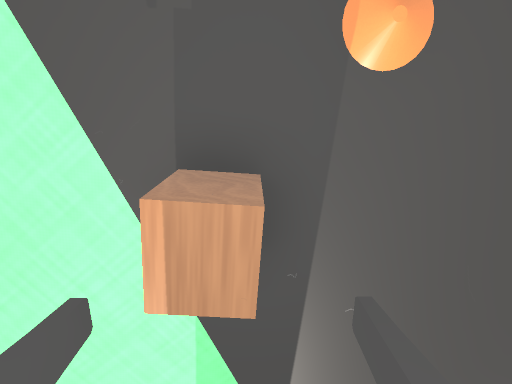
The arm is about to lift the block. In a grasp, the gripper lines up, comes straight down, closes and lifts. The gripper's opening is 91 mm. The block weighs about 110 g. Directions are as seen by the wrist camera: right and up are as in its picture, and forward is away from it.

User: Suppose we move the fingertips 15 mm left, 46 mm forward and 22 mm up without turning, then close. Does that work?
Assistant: Yes
